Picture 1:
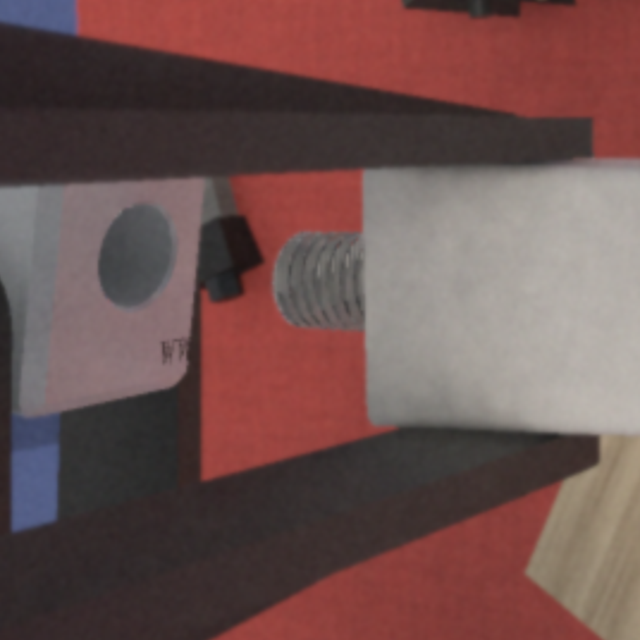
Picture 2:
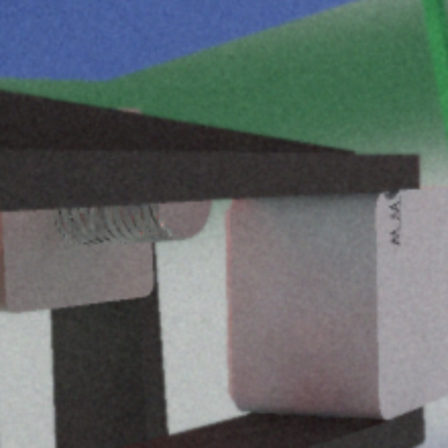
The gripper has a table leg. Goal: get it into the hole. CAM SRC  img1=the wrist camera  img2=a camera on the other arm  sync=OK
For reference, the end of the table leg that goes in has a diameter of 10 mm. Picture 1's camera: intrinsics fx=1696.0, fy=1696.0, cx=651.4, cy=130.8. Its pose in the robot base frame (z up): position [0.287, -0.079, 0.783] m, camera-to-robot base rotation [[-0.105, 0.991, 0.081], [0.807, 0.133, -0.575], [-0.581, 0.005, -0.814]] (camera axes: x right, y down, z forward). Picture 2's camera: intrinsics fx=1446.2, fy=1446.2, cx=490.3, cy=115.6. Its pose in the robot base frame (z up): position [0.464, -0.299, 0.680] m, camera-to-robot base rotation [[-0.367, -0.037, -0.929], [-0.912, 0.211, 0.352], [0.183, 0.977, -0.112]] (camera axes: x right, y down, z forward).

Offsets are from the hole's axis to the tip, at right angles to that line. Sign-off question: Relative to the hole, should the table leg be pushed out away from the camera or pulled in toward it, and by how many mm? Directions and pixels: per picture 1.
In toward the camera, 10 mm
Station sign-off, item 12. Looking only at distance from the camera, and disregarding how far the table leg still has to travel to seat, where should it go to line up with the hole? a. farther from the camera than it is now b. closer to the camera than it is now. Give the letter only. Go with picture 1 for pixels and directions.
b
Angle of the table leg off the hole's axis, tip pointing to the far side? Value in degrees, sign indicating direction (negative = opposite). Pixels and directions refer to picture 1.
+4
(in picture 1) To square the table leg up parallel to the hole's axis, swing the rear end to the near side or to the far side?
Far side
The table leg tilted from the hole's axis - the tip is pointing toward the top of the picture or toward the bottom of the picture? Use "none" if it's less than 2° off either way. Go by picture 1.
Down
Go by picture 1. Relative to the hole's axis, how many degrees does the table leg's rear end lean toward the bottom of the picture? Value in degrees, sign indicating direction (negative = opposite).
-8
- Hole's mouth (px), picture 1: (139, 256)
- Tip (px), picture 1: (302, 279)
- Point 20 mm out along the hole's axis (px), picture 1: (302, 290)
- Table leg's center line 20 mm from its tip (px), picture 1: (466, 284)
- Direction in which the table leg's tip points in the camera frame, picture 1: [-0.89, 0.02, 0.47]
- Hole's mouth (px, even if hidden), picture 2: (288, 281)
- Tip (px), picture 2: (185, 198)
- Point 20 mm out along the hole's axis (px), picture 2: (141, 279)
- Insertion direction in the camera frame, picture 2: [0.93, -0.03, -0.37]
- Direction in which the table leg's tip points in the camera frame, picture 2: [0.86, -0.08, -0.50]
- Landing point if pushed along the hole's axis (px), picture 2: (282, 197)
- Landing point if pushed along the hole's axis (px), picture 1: (201, 259)
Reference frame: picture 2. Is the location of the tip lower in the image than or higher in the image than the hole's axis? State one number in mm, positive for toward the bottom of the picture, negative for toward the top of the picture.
-9
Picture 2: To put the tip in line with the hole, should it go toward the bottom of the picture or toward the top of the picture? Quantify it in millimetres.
Down, 9 mm
